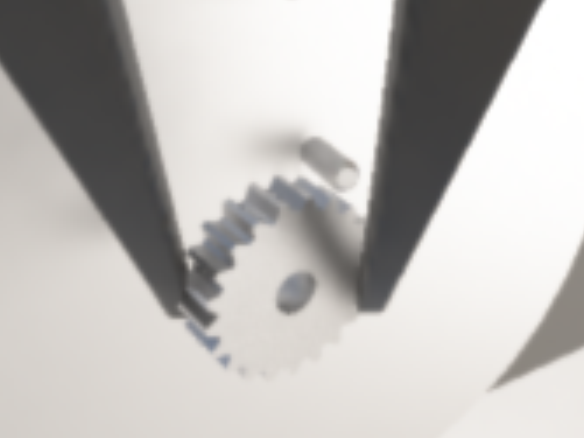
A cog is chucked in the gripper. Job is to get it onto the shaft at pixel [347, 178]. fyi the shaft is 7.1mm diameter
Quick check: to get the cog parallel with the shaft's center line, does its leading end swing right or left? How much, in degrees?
right, 14°
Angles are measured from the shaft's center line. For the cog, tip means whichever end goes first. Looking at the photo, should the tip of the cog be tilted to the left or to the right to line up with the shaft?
To the right.
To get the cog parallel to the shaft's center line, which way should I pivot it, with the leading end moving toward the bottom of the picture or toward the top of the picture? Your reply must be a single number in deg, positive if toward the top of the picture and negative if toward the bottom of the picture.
-6
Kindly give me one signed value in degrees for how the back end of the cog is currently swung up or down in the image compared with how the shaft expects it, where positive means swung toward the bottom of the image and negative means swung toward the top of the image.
+6°
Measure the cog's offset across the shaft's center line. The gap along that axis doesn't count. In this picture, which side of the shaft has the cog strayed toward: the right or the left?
It has strayed toward the left.
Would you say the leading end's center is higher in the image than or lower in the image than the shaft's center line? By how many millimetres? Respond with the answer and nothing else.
lower, 1.5 mm
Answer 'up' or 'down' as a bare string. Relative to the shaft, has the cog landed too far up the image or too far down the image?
down
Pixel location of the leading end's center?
(264, 267)
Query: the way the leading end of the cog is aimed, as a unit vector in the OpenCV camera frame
[-0.52, -0.55, 0.66]
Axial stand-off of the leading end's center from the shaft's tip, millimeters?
32.6 mm
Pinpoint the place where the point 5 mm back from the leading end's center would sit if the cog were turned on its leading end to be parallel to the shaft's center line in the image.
(275, 280)
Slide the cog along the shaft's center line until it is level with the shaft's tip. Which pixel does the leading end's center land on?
(208, 198)
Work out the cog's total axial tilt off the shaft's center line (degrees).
16°
